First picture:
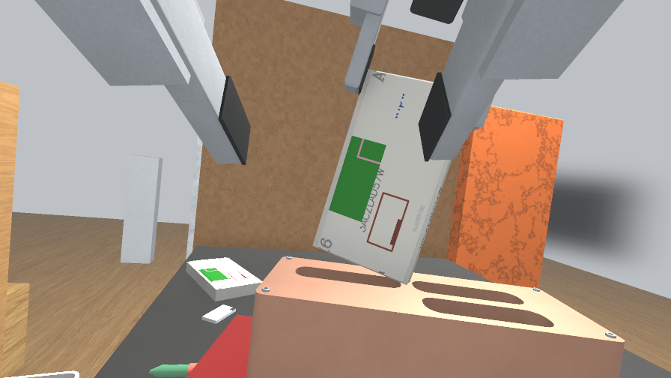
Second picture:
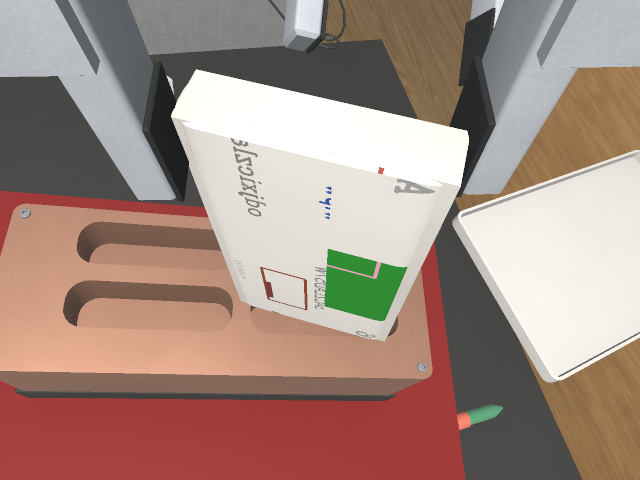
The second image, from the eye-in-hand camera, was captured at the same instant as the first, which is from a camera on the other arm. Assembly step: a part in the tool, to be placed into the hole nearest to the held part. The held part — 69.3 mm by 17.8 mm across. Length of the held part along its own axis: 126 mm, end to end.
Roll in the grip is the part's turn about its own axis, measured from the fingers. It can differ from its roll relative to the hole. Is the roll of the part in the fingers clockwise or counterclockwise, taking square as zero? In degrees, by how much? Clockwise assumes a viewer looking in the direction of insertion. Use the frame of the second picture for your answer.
17° clockwise

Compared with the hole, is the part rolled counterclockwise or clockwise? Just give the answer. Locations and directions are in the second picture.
Clockwise

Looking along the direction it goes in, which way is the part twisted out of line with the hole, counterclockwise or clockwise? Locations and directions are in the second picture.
It's twisted 17° clockwise out of line.

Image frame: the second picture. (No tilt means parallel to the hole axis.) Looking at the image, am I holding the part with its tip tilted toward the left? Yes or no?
No

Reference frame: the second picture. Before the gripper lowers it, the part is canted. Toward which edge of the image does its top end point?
Left

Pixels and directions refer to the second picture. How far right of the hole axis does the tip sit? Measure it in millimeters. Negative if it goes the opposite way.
-8

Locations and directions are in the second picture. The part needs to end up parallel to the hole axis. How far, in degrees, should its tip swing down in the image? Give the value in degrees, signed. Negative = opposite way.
-1

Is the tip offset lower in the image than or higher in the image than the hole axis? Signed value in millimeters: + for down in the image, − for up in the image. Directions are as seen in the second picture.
0
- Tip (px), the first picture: (360, 262)
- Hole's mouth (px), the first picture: (347, 276)
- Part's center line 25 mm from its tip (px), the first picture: (371, 228)
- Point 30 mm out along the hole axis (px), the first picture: (353, 234)
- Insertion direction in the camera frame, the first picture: [-0.12, 0.99, 0.05]
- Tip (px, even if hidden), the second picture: (315, 305)
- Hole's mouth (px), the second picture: (326, 313)
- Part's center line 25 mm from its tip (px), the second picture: (315, 285)
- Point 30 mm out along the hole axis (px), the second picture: (340, 293)
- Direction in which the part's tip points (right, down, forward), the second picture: [-0.01, 0.45, 0.89]
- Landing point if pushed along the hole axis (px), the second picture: (310, 312)
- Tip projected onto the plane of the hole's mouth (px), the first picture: (358, 278)

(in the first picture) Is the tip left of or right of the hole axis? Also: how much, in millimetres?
8 mm right

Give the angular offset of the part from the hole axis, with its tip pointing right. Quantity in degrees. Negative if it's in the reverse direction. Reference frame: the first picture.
-11

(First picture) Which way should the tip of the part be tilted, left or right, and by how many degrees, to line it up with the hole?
Right, 11 degrees
